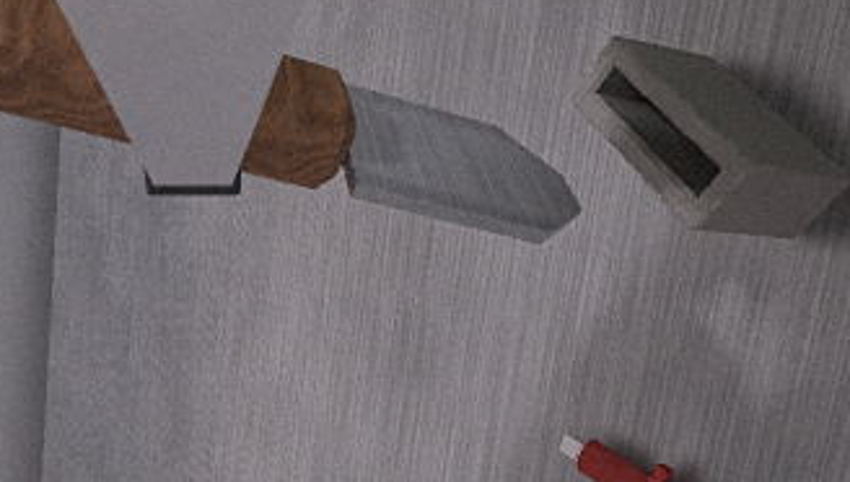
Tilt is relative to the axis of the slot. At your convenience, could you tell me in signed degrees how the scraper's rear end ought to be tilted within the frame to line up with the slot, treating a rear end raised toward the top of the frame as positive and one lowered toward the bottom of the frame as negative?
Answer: -7°
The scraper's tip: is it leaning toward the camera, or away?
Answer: toward
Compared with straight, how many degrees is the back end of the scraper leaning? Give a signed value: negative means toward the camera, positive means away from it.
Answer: +13°
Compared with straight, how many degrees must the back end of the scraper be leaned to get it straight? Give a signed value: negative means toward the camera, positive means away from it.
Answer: -13°
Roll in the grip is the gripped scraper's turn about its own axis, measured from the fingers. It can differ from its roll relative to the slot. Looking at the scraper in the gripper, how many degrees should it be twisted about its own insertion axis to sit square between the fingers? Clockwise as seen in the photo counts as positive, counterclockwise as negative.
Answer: 9°
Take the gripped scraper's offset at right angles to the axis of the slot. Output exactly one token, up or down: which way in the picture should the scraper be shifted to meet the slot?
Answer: up
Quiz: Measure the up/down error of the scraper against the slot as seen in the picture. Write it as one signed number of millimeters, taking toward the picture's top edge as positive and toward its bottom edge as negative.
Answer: -10.5 mm
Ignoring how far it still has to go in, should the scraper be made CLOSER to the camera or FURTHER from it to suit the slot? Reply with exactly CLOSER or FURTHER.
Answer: FURTHER
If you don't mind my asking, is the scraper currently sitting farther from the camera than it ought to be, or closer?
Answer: closer
